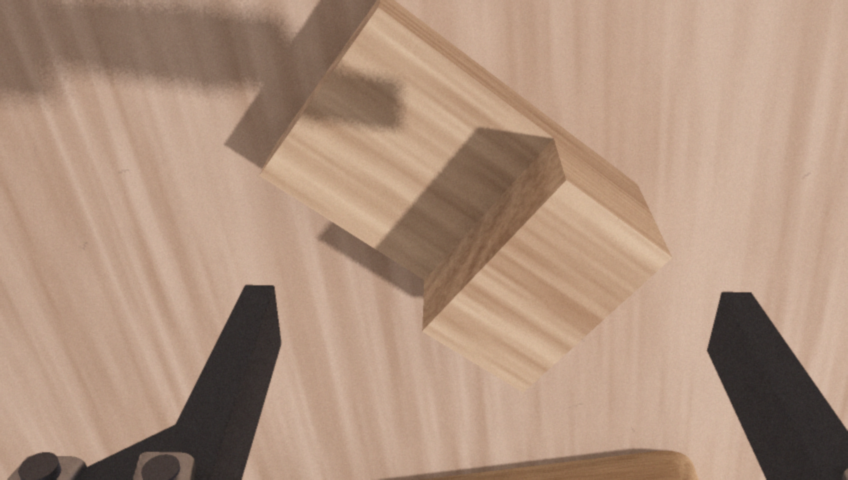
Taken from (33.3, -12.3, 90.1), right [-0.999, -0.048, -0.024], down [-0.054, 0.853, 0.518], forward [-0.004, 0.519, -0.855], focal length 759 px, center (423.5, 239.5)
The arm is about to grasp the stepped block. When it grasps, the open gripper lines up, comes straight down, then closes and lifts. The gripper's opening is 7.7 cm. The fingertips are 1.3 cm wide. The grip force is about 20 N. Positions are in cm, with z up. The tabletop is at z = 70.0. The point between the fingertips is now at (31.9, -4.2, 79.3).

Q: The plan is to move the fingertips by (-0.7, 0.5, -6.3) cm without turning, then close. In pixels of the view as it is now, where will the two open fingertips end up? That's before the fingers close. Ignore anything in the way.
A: (355, 184) and (661, 187)

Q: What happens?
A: It slips out as the fingers close.

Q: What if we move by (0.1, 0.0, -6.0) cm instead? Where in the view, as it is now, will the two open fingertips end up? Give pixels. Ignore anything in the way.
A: (319, 169) and (634, 172)
